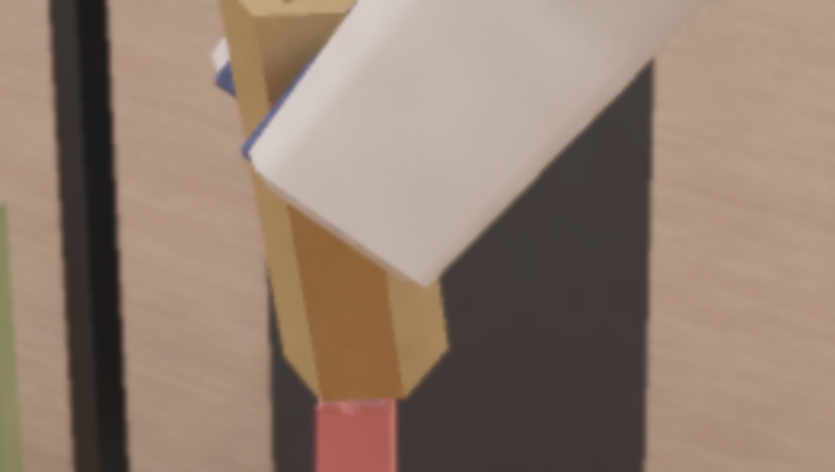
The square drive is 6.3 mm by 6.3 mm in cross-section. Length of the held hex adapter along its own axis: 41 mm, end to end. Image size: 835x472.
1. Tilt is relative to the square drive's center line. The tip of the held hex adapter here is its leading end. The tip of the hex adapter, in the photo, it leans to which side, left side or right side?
right
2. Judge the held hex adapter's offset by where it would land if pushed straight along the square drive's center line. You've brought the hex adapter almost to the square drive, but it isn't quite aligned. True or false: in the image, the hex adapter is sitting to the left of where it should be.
False
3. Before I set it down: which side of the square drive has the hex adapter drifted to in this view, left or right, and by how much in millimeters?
Right, 1.0 millimeters
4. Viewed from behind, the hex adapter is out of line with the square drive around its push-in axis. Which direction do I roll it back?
Clockwise
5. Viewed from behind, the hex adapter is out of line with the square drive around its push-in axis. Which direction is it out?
Counterclockwise
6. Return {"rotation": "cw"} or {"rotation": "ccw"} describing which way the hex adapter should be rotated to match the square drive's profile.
{"rotation": "cw"}
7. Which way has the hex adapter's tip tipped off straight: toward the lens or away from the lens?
Away from the lens, by 21°.
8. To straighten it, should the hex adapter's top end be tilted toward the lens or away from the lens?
Away from the lens, 21 degrees.
